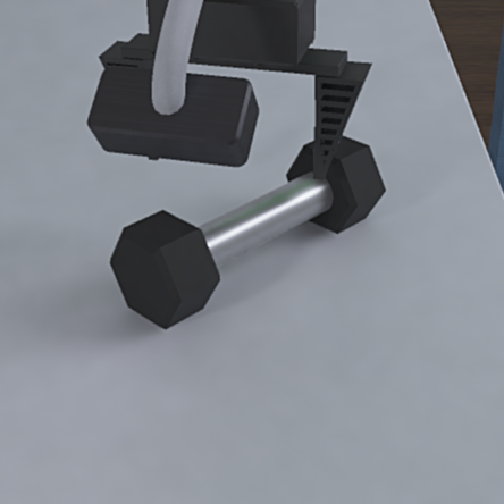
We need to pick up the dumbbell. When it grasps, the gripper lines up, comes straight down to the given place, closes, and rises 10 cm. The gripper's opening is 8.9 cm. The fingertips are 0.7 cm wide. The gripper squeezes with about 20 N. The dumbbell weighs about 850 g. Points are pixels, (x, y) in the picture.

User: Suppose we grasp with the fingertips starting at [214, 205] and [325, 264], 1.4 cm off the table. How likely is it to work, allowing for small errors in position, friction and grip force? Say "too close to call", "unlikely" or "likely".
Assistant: likely
